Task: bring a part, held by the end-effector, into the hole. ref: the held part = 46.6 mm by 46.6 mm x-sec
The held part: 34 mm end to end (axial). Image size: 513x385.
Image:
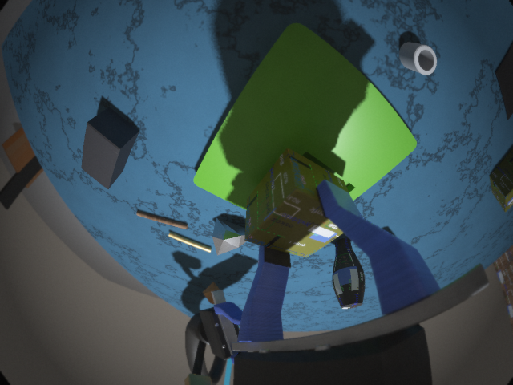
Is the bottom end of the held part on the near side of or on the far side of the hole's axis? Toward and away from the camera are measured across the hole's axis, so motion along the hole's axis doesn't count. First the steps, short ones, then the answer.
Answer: Leading end at (295, 189), hole at (309, 192)
Gap along the axis ≈ 4.6 mm
Pushed straight in, it lands at (295, 184)
Its miss has a component of 9.6 px to the near side
Scale that way ≈ 1.08 px/mm
Offset = 9.6 / 1.08 = 8.9 mm
Answer: Near side
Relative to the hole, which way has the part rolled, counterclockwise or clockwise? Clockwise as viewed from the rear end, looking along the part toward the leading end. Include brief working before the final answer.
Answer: Across its leading end, its midline runs from (276, 208) to (317, 165)
Matched to the hole, that would run from (275, 208) to (318, 166)
So it's rolled about 2° counterclockwise
Answer: Counterclockwise
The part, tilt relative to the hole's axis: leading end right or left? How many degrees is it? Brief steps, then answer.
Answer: Leading end at (295, 189)
30 mm back along its center line: (302, 226)
If it were straight, that would be at (297, 226)
The difference has a component of 4.5 px right
At about 1.81 px/mm, that's 4.5 / 1.81 = 2.5 mm
Its rear end leans asin(2.5 / 30) = 5° that way, so its leading end points left
Answer: Left, 5°
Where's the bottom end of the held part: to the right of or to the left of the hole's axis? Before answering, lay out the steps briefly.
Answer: Leading end at (295, 189), hole at (309, 192)
Gap along the axis ≈ 4.6 mm
Pushed straight in, it lands at (295, 184)
Its miss has a component of 13.5 px left
Scale that way ≈ 1.45 px/mm
Offset = 13.5 / 1.45 = 9.3 mm
Answer: Left
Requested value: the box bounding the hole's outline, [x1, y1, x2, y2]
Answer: [262, 151, 355, 221]
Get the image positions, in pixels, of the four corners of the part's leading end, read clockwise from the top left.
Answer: (287, 148), (341, 180), (300, 218), (248, 197)
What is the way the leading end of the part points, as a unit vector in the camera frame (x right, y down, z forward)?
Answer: [0.00, -0.69, 0.72]
